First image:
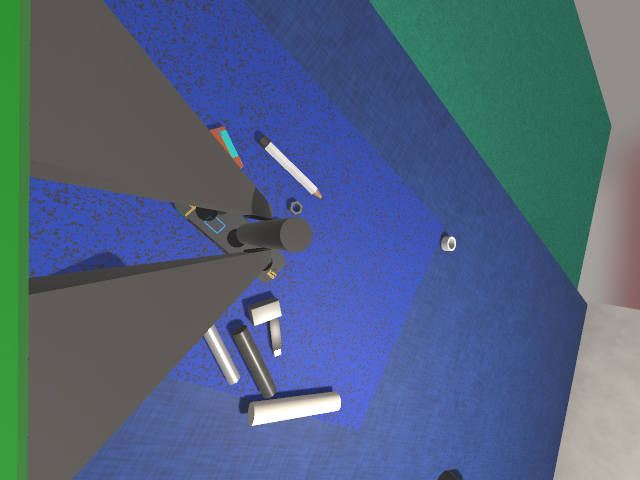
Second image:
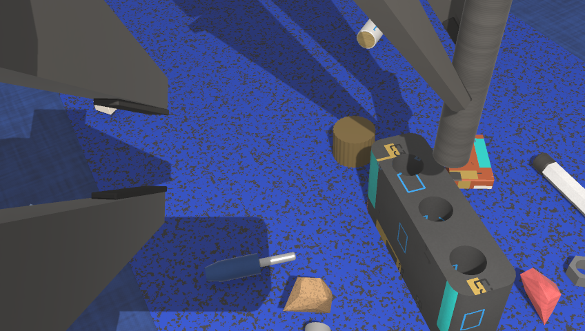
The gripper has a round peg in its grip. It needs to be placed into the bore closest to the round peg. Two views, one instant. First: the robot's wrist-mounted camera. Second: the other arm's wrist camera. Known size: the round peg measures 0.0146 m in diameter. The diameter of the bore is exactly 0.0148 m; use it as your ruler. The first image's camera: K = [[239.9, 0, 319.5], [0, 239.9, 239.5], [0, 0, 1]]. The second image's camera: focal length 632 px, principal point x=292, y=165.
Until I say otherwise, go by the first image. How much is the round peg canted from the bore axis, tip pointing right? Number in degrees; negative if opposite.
-2

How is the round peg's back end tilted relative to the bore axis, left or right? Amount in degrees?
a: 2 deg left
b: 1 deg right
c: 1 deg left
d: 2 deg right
d

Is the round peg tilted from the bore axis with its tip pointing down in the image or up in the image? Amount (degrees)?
0 deg

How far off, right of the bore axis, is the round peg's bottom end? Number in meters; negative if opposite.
+0.001

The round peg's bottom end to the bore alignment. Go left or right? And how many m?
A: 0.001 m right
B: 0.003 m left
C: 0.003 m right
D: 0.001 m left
D

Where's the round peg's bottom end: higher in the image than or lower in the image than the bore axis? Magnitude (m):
higher, 0.004 m

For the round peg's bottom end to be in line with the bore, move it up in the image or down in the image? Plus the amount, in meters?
down, 0.004 m
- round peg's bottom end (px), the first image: x=247, y=233
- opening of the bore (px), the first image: x=237, y=238
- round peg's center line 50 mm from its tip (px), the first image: x=274, y=234
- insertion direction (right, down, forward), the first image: [-0.50, -0.03, 0.87]
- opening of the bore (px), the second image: x=435, y=208
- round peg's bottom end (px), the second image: x=450, y=155
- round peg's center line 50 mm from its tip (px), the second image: x=475, y=52
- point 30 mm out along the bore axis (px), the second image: x=445, y=158
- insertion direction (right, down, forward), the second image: [0.03, 0.72, 0.70]
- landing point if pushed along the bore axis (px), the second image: x=441, y=204
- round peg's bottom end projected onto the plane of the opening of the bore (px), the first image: x=238, y=233
